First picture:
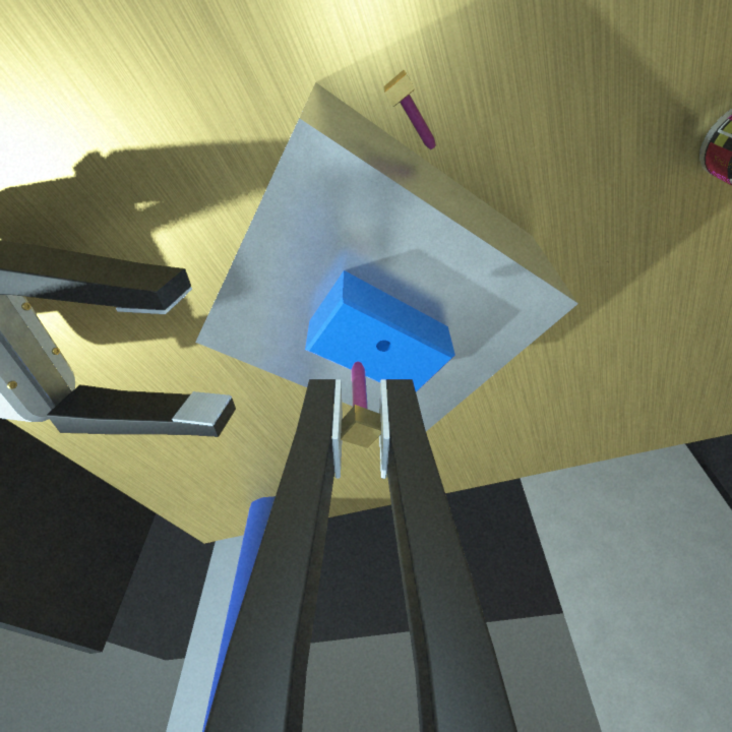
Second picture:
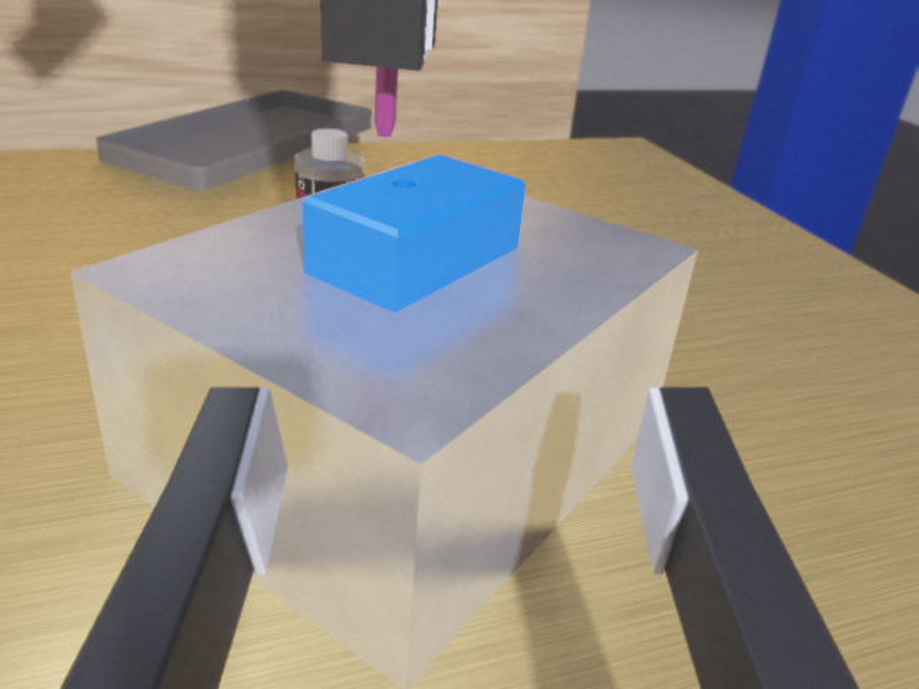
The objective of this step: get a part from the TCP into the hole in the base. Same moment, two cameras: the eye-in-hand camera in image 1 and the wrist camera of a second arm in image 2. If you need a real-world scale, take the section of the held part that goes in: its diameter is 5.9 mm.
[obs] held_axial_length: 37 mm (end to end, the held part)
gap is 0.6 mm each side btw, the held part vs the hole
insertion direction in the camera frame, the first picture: [0.00, -0.67, 0.74]
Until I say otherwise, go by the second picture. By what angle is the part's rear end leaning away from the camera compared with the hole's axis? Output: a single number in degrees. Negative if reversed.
2
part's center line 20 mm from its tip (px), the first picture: (359, 399)
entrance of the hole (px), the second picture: (403, 183)
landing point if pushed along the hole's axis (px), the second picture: (382, 196)
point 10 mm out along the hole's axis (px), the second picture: (405, 151)
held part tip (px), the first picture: (357, 364)
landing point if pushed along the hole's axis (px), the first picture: (358, 338)
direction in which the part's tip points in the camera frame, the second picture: [-0.09, 0.88, 0.47]
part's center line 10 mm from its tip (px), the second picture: (385, 98)
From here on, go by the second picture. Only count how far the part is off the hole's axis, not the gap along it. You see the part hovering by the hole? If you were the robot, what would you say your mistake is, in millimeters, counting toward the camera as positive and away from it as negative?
+11.4 mm
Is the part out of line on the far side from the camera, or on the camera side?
On the camera side, 11.4 mm.
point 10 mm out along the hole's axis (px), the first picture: (384, 360)
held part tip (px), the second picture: (384, 135)
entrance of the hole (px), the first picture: (383, 345)
